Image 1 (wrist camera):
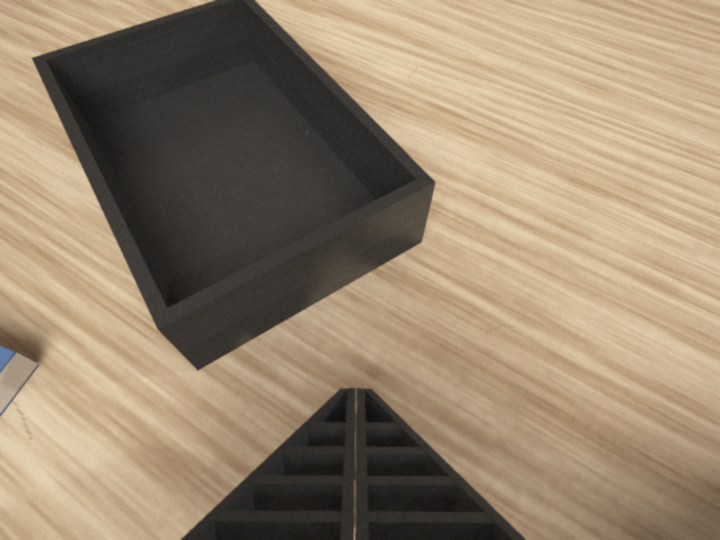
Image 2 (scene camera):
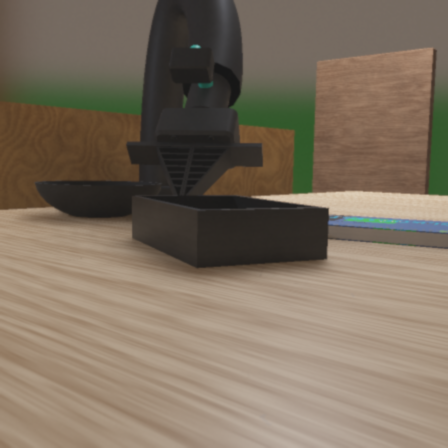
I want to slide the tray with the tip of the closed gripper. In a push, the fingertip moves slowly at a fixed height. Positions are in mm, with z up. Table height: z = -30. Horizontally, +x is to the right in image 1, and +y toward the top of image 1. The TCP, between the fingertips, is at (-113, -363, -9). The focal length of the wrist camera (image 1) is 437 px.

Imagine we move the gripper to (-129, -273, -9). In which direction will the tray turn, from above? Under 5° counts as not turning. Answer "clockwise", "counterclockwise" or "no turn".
counterclockwise
